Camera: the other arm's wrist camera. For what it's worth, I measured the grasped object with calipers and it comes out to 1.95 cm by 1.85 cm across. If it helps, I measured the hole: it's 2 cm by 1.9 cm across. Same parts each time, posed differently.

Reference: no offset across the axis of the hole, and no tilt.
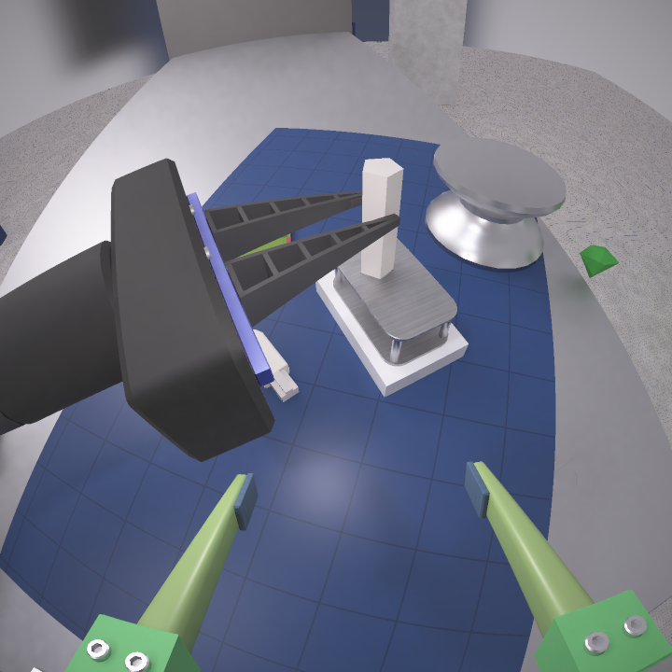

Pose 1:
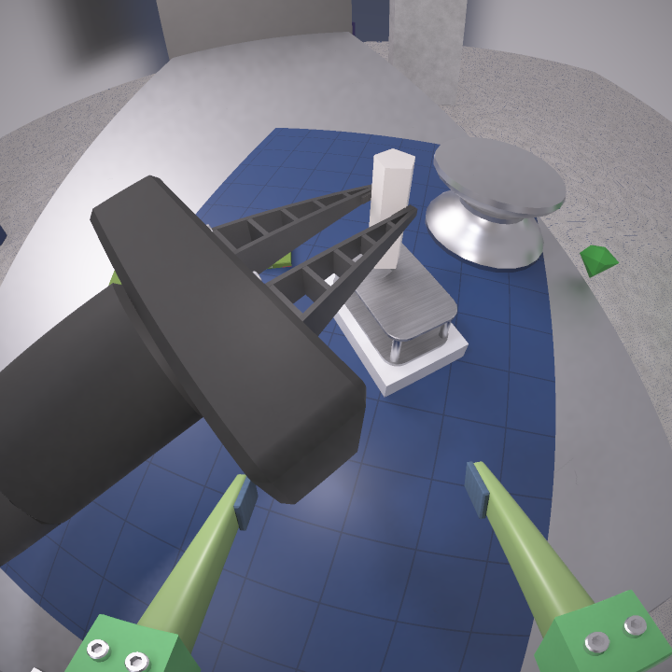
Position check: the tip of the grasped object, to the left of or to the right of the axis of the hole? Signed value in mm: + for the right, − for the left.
4.2
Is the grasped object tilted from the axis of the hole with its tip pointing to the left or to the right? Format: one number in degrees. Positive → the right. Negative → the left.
-2
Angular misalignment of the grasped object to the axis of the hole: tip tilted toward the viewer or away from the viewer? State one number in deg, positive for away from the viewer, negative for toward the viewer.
3
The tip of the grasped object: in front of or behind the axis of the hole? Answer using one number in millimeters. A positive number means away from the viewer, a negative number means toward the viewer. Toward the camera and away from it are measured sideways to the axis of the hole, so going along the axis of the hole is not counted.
2.3
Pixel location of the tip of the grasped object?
(383, 258)
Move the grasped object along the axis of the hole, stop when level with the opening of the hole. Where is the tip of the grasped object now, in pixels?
(383, 265)
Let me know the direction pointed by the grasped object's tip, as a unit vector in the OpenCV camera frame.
[0.01, 0.53, 0.85]

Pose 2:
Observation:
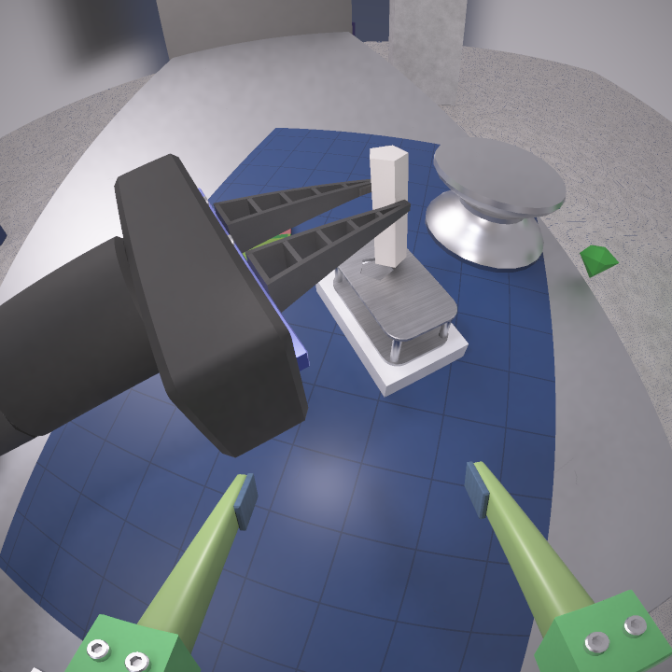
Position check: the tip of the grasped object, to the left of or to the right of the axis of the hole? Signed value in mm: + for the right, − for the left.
7.3
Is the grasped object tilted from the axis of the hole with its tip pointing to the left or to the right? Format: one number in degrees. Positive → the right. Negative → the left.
4
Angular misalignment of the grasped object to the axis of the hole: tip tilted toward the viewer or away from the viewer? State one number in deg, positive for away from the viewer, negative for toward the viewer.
-3
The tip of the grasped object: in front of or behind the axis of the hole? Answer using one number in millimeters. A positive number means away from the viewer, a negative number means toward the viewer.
6.2
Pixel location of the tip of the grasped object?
(389, 256)
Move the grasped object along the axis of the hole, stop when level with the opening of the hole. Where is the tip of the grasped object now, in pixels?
(388, 261)
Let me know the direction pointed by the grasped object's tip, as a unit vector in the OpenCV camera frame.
[0.10, 0.61, 0.78]

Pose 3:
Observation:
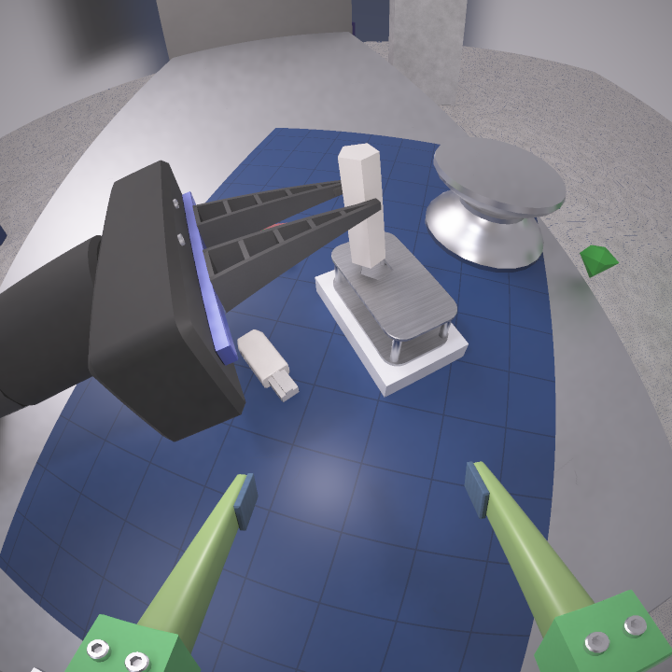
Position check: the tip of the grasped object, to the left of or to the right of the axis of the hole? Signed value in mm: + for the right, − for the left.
-5.0
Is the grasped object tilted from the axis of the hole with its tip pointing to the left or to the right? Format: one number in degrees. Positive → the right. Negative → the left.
6
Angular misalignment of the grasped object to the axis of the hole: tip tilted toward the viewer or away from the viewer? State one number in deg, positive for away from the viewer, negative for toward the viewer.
-2
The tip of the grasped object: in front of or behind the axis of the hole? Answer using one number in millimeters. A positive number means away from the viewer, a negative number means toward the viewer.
1.6
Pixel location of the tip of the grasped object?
(368, 256)
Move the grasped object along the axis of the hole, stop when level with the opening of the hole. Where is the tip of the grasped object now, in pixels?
(367, 265)
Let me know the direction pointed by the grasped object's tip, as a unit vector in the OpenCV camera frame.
[0.13, 0.60, 0.79]

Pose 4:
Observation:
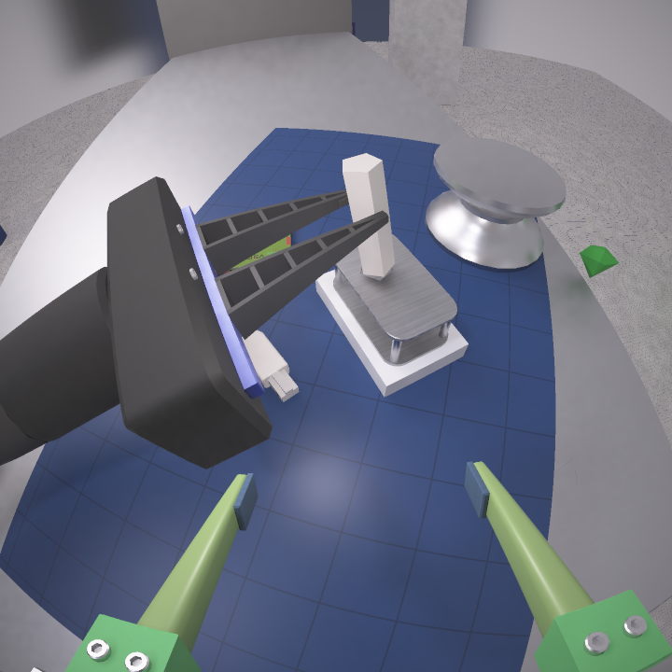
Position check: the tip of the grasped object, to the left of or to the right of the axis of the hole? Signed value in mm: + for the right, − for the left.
0.7
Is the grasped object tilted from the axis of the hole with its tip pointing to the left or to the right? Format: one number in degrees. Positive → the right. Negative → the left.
9
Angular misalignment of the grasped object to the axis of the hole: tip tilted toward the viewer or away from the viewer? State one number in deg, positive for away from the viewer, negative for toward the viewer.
0
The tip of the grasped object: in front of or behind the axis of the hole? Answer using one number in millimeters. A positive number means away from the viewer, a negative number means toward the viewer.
-2.2
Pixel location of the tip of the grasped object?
(377, 265)
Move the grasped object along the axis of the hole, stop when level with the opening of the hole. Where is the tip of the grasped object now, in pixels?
(377, 270)
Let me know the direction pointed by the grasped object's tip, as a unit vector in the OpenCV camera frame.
[0.19, 0.58, 0.79]

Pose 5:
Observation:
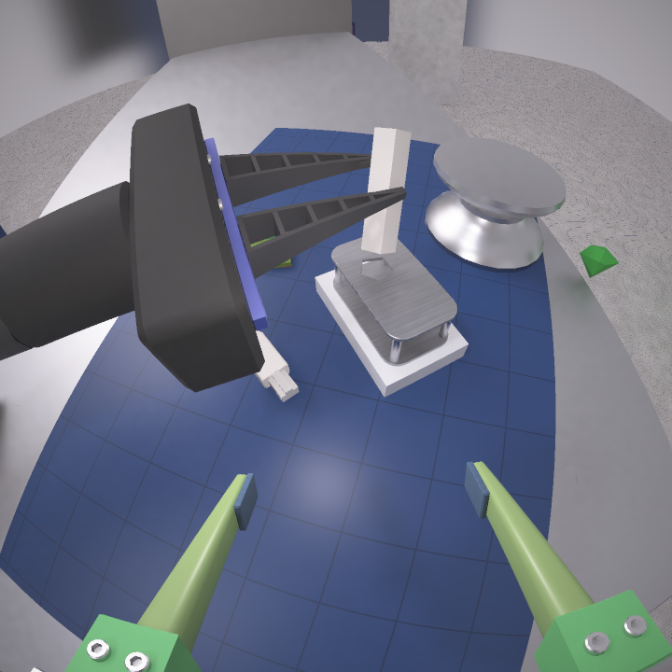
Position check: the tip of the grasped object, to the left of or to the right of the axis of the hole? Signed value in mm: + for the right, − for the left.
0.1
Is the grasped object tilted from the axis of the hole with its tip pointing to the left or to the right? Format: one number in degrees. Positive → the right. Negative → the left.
-4
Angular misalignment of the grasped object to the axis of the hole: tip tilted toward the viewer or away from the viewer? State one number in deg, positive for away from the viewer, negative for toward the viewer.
-28
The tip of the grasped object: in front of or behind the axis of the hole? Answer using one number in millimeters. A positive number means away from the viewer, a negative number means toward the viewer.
-0.1
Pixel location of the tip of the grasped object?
(377, 249)
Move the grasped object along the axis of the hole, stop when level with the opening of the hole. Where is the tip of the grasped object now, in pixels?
(376, 268)
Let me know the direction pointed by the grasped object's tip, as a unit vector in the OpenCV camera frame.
[-0.09, 0.88, 0.47]
